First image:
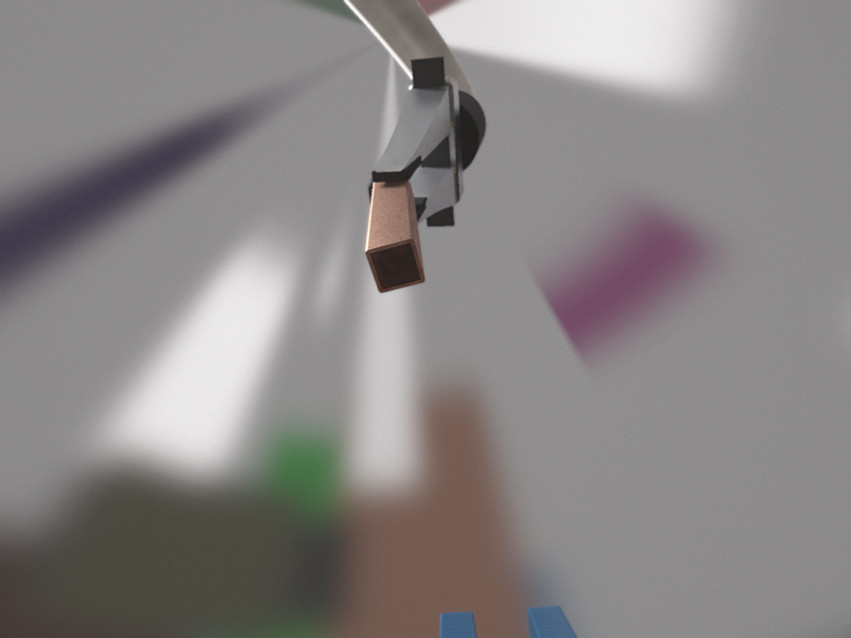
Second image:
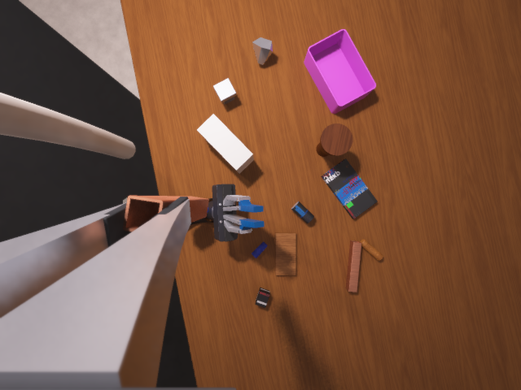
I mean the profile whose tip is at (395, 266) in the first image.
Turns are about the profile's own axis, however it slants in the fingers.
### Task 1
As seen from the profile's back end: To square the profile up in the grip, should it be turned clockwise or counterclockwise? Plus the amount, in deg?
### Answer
9° counterclockwise

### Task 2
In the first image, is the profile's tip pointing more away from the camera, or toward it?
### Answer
toward
